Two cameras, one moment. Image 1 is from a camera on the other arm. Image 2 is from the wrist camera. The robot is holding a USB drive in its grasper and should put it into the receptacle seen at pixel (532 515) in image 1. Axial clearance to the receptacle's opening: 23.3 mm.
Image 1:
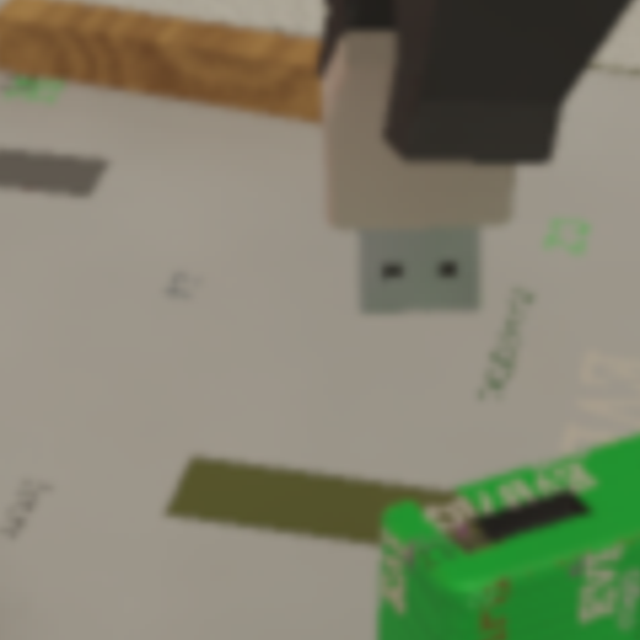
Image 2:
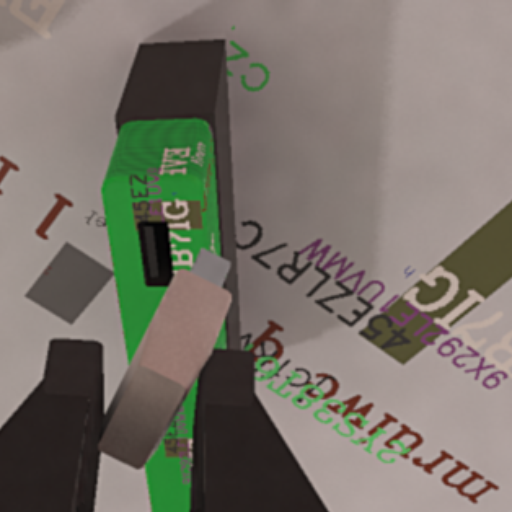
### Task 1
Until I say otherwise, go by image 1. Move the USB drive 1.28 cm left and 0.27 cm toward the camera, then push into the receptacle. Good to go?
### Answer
Not yet. That move goes the wrong way. Tilt the USB drive's tail end 10° away from the camera, pivoting on its tip. Roll it 27° counterclockwise, as seen from its tail end. Shift the USB drive 1.28 cm right and 0.27 cm toward the camera. Then guide it straight in.
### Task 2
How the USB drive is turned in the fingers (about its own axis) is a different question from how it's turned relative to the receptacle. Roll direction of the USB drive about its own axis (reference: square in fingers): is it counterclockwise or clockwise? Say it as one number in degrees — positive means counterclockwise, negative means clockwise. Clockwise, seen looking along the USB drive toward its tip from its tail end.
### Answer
-20
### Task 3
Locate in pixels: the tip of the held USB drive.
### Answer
(418, 299)
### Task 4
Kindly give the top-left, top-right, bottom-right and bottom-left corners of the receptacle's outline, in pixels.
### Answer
(466, 518), (569, 487), (597, 512), (493, 544)
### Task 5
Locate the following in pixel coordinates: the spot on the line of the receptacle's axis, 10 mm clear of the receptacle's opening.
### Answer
(539, 434)
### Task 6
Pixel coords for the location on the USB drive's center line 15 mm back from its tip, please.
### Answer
(418, 181)
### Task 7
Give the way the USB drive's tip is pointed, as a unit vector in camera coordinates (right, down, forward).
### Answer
[0.04, 0.65, 0.76]
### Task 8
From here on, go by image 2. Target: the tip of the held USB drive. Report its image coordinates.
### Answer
(198, 289)
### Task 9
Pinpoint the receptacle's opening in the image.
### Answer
(156, 254)
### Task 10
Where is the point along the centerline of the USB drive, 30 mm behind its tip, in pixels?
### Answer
(141, 415)
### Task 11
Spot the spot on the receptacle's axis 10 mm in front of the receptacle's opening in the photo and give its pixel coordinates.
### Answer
(149, 289)
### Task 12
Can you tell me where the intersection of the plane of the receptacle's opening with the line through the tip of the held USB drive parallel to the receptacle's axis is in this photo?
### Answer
(210, 203)
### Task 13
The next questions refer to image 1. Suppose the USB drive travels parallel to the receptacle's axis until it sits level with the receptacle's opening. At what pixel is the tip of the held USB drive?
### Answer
(409, 491)
